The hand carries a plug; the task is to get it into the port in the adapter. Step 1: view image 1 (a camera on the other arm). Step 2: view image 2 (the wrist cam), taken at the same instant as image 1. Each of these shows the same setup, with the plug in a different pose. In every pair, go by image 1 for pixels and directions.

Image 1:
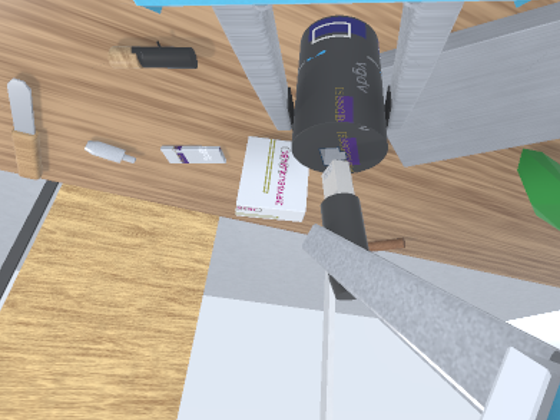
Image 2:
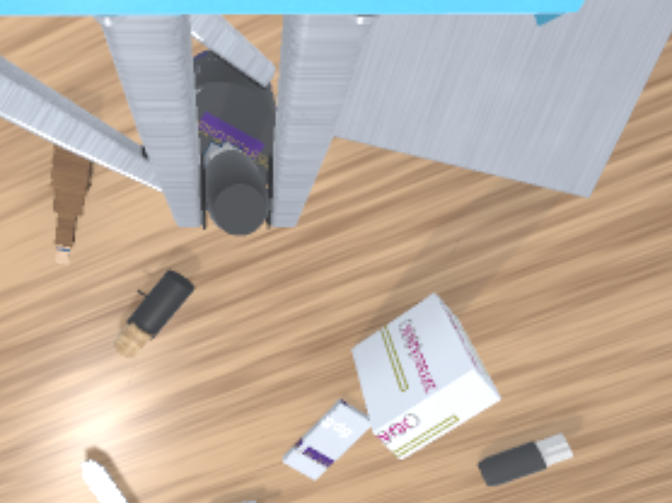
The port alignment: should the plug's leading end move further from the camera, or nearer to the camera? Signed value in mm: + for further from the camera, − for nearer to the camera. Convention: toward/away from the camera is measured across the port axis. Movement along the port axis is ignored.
-1
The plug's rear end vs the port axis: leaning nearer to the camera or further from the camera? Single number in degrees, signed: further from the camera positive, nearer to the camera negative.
-1.3
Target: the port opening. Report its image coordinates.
x=331, y=156

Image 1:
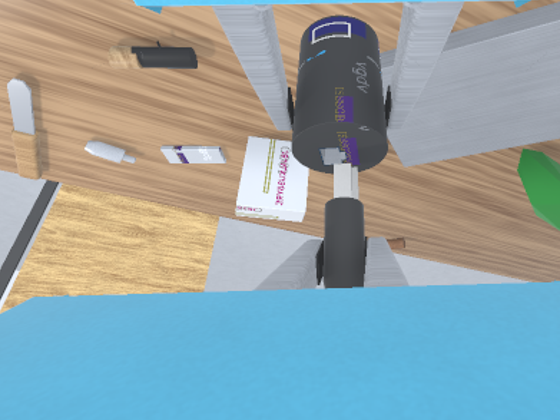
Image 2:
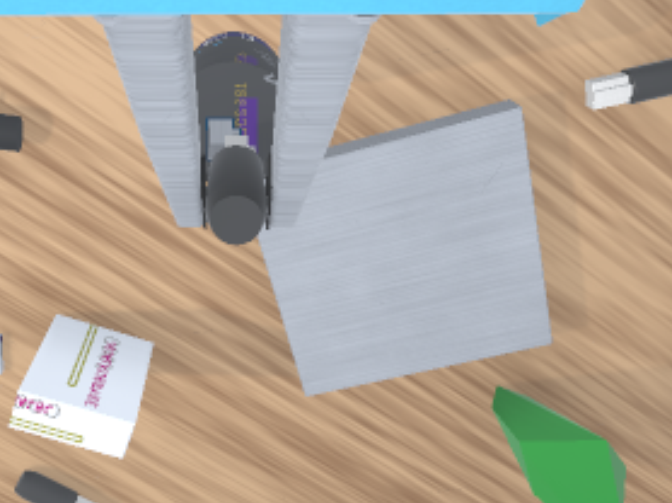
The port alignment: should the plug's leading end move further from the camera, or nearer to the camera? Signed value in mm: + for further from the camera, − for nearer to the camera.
-2
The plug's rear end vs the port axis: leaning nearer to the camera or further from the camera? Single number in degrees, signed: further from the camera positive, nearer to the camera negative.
0.0
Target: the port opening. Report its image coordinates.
x=331, y=156

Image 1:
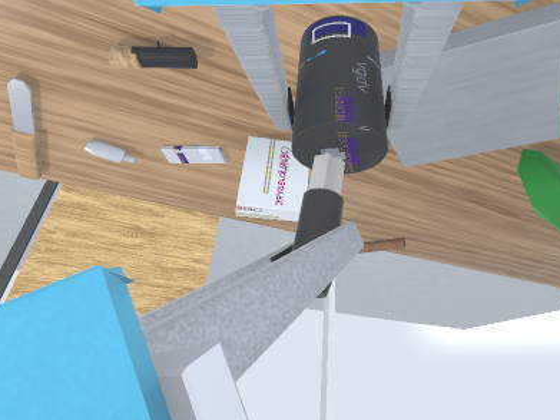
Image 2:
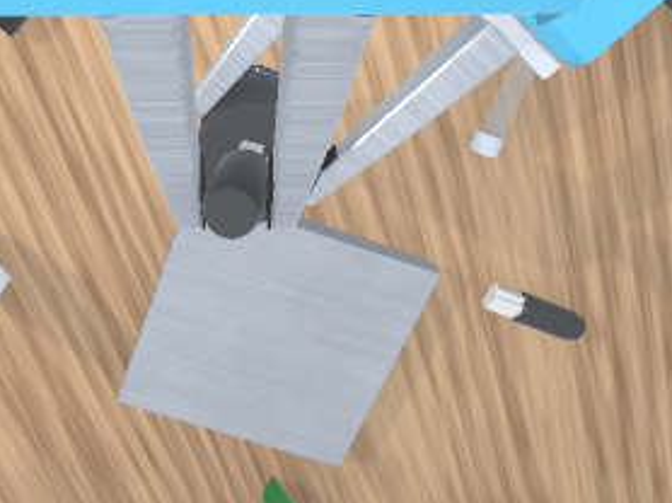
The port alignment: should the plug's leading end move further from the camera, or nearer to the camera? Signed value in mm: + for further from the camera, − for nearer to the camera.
+5
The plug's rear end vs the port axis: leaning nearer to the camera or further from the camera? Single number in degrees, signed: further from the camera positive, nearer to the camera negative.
+1.2
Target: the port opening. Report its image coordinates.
x=331, y=156

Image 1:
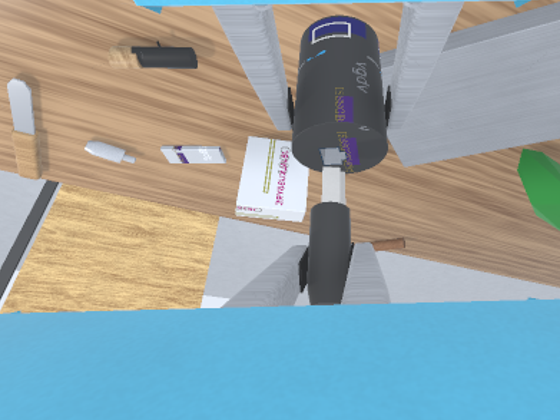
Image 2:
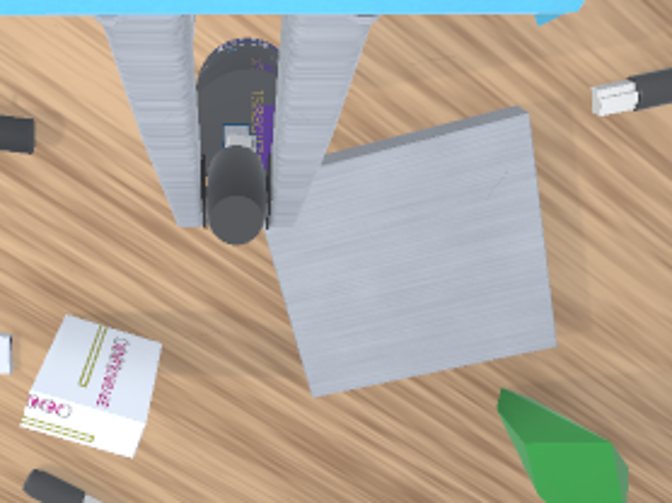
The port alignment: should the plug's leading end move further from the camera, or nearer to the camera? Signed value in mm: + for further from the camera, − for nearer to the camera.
0
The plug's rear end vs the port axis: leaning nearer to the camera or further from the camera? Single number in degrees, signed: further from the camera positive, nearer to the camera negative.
0.0
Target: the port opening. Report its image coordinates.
x=331, y=156
